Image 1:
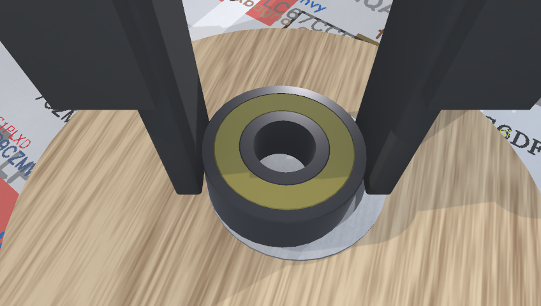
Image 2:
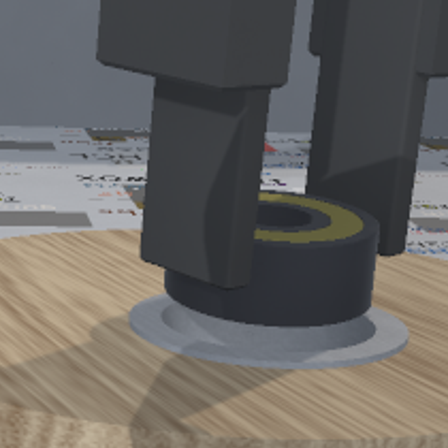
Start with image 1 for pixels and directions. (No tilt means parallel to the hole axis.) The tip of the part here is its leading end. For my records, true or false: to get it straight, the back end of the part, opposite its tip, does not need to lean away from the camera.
True

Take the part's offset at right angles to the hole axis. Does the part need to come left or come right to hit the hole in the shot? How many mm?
Right, 4.4 mm

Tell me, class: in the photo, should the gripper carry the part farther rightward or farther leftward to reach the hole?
It should carry it farther rightward.

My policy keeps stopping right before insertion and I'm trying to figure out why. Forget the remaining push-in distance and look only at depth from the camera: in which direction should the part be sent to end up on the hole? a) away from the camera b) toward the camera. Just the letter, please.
a

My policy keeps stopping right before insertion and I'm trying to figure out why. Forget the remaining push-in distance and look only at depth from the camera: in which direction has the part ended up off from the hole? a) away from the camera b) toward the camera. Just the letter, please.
b

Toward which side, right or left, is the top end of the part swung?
right

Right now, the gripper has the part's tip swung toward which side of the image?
Left

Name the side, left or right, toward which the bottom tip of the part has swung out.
left
